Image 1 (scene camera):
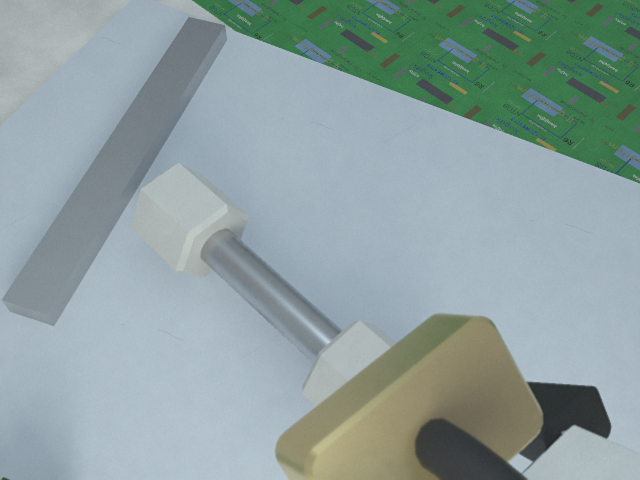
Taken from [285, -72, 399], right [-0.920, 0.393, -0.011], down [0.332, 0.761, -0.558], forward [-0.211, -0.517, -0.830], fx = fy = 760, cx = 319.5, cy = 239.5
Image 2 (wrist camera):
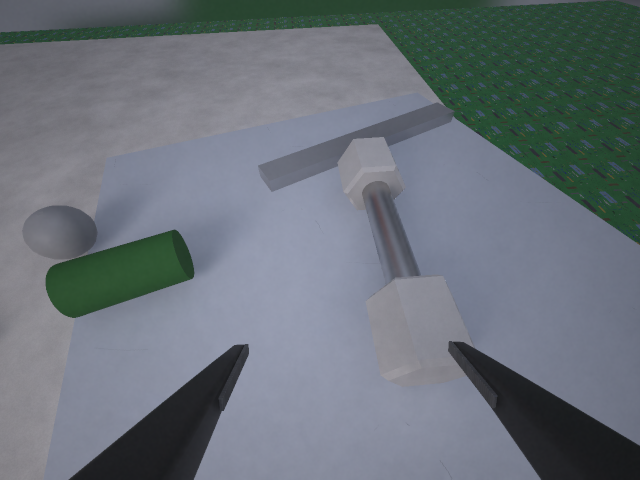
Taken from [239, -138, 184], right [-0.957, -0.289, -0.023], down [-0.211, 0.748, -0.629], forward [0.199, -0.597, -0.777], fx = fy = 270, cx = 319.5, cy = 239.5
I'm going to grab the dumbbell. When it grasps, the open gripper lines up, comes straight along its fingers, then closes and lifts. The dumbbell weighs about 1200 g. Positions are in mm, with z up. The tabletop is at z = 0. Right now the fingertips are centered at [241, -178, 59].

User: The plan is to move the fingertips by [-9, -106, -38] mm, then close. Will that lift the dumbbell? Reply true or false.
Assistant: true

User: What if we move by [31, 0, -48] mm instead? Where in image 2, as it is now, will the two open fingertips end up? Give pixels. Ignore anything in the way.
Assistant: [221, 358] and [367, 356]
